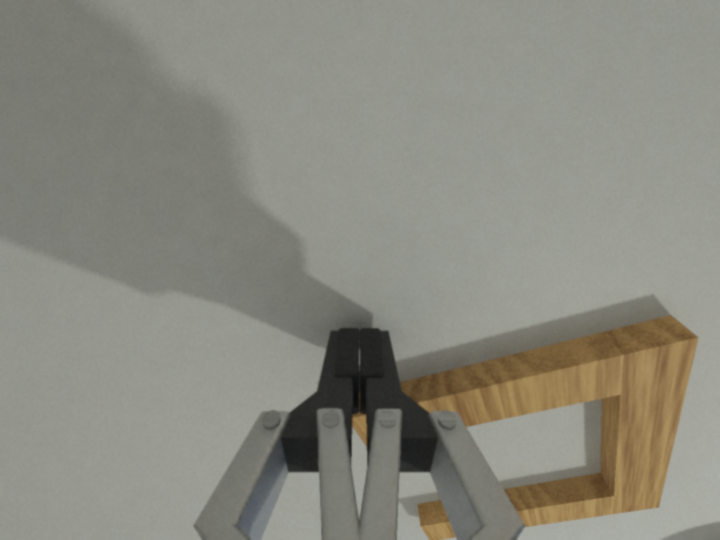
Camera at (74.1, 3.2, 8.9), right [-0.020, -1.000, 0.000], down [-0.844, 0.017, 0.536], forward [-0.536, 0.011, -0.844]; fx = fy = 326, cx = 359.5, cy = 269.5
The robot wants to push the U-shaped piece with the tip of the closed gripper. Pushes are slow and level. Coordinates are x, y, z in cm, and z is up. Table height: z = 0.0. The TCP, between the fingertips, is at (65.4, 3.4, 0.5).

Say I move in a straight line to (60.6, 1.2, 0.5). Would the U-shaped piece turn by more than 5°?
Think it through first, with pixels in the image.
The push goes from (359, 347) to (412, 423).
In the image, it goes mostly down.
The center of mass is at (548, 451).
The push's line passes left of the center of mass.
Pushing down, left of the center of mass, turns it counterclockwise.
Answer: Yes
